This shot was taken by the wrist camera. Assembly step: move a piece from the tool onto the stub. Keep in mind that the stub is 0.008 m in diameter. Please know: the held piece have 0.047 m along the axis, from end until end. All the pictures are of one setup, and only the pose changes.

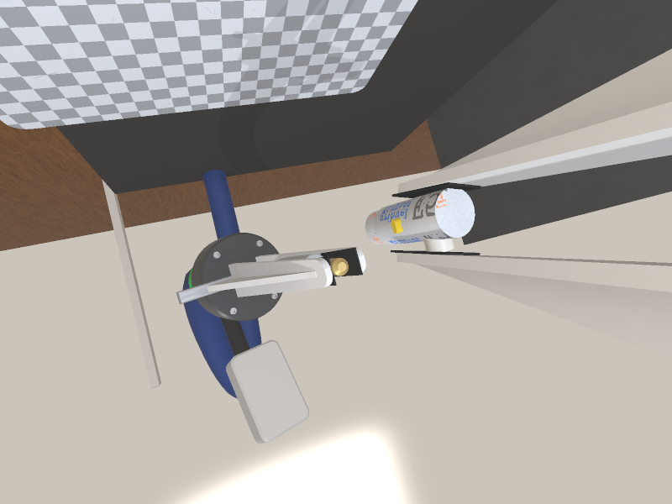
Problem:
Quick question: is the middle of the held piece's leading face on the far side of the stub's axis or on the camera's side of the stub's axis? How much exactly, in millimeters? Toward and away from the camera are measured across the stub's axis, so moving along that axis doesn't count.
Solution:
16 mm to the far side
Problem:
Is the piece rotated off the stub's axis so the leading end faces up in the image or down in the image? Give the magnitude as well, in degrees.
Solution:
0°
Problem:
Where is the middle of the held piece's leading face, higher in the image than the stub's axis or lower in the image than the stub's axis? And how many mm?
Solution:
15 mm higher
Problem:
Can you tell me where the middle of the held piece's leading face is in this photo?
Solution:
(379, 227)
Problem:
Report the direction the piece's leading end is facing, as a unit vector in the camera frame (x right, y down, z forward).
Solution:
[-0.41, 0.04, 0.91]

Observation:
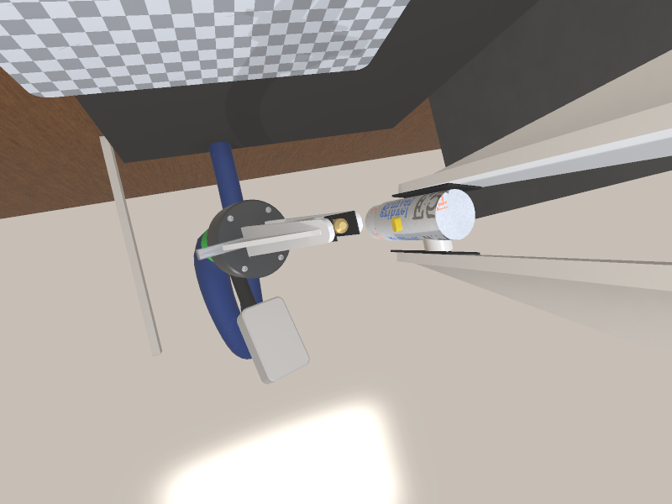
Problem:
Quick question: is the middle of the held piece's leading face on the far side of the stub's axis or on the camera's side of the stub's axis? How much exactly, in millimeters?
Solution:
0 mm
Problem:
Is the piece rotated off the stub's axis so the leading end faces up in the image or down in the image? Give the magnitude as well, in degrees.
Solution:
0°
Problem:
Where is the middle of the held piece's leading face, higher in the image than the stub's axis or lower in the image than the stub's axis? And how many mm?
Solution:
0 mm
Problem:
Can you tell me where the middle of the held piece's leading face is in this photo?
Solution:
(379, 222)
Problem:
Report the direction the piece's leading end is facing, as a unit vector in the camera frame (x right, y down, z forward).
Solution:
[-0.41, -0.02, 0.91]

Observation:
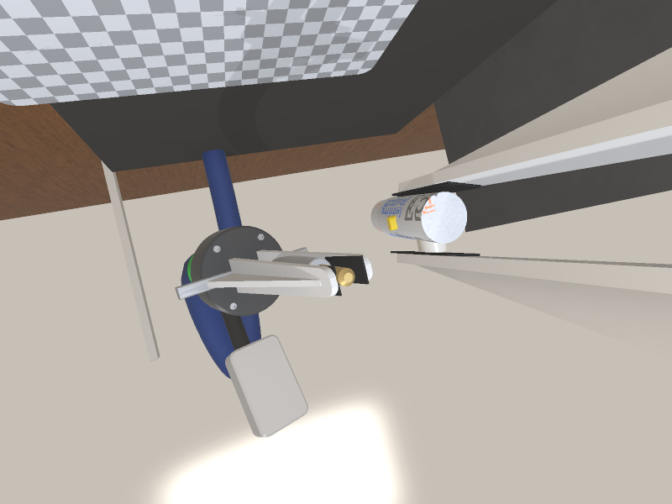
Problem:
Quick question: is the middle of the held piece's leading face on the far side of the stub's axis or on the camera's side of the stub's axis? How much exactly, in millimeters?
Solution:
17 mm to the far side
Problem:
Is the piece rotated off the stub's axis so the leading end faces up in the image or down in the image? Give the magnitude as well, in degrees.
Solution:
5° up
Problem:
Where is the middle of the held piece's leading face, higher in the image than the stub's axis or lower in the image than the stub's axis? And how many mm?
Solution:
27 mm higher
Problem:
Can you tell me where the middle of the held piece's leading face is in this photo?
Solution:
(386, 216)
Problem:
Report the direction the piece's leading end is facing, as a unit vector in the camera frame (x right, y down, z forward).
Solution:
[-0.26, -0.10, 0.96]

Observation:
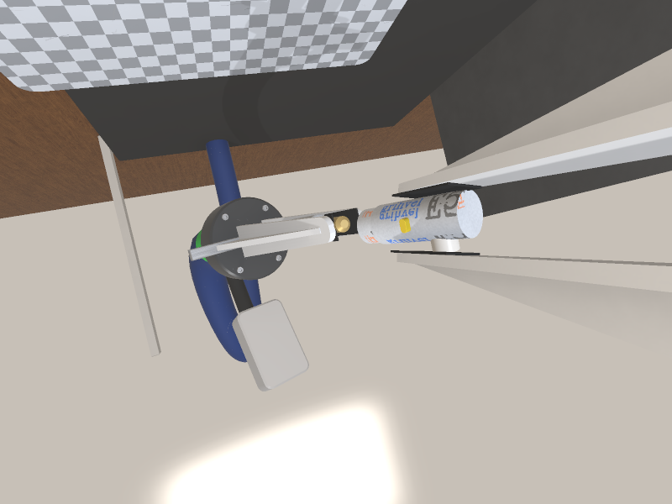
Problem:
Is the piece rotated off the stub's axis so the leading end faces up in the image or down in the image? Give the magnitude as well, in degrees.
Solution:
2° down
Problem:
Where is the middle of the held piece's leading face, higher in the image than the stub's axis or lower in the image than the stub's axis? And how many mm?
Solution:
2 mm lower
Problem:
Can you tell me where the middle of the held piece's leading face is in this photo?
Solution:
(369, 226)
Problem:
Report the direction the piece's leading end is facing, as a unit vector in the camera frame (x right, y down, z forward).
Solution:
[-0.64, 0.04, 0.76]

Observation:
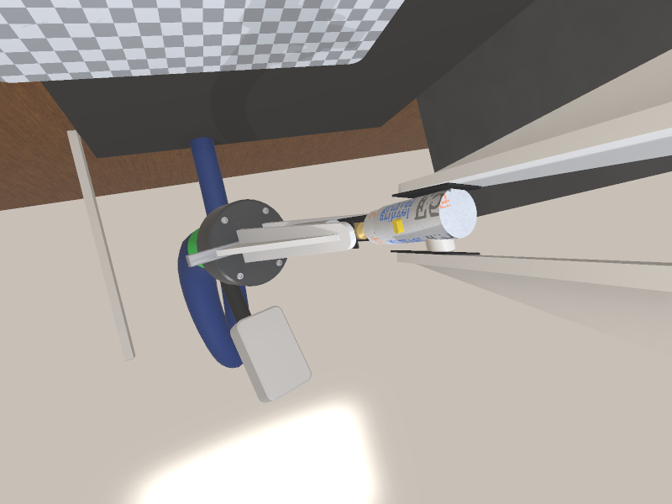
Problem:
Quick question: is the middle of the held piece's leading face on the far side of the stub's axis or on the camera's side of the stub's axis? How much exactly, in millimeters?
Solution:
1 mm to the camera's side
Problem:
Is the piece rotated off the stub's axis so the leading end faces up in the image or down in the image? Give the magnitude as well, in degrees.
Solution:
4° down
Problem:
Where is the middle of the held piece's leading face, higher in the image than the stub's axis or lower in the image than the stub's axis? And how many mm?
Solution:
1 mm higher
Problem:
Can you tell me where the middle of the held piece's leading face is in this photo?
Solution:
(377, 227)
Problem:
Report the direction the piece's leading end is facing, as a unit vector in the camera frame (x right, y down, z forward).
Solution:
[-0.45, 0.04, 0.89]
